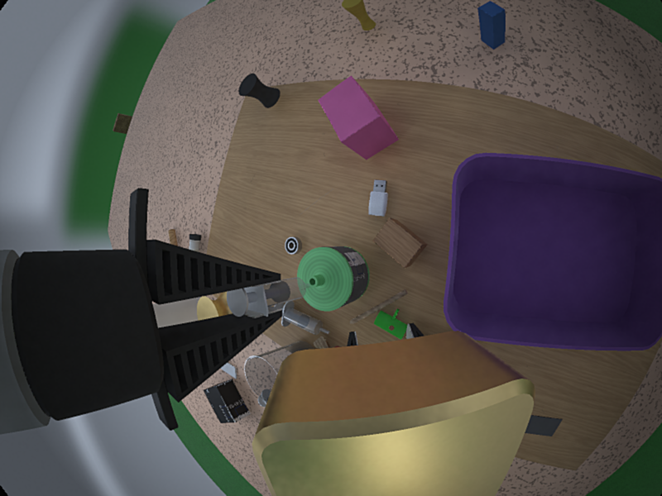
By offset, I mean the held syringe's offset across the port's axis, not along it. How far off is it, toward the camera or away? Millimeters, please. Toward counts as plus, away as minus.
+1.8 mm

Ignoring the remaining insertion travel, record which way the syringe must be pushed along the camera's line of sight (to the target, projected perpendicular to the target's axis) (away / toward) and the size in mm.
Away, 1.8 mm

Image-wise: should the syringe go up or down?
Up

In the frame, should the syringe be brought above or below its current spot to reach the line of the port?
Above

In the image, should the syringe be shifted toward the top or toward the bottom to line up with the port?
Toward the top
